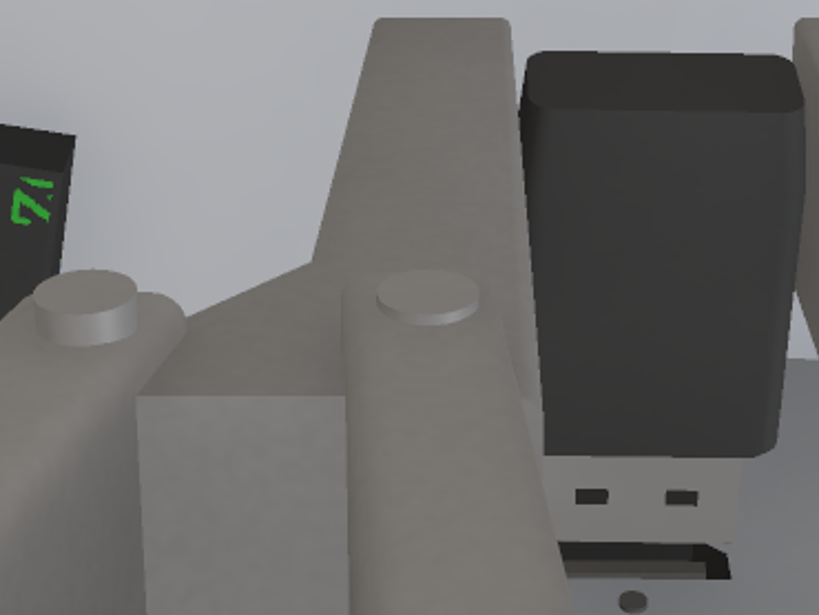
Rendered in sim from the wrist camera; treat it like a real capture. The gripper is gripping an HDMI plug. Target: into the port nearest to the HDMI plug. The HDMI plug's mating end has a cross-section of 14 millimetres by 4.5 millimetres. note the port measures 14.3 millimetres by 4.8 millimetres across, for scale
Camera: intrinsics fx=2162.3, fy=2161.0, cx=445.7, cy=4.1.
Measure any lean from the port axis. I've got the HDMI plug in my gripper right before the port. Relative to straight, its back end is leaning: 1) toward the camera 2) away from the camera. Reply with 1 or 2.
1

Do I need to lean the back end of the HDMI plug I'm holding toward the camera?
No.

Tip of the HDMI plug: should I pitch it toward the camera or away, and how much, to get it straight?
Toward, 5°
